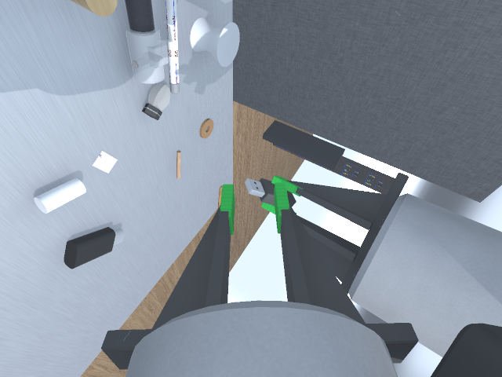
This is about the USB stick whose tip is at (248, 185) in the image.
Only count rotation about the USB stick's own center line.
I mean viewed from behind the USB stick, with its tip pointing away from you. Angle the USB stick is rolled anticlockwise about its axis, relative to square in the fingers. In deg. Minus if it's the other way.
24
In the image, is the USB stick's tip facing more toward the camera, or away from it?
toward
